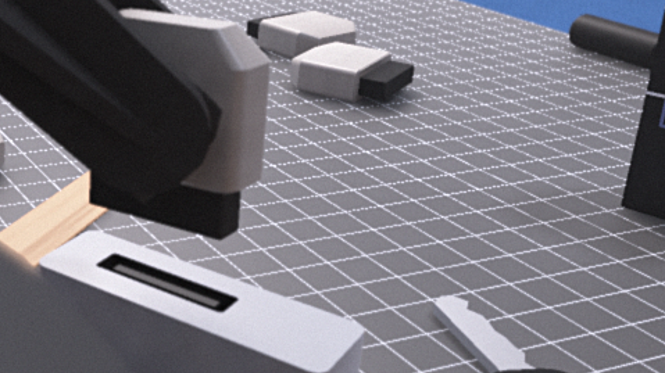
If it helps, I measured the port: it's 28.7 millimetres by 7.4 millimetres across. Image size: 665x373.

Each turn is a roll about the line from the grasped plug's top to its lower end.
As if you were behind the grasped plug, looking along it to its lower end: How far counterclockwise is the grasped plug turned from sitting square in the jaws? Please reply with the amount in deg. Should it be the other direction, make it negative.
-30
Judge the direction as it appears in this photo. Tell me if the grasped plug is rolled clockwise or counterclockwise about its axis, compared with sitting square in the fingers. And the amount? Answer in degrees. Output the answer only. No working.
30 deg clockwise
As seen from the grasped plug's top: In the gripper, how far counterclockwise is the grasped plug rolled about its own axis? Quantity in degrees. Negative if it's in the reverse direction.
-30
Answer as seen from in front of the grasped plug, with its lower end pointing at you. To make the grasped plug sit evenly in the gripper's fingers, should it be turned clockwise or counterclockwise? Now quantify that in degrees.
30 deg clockwise
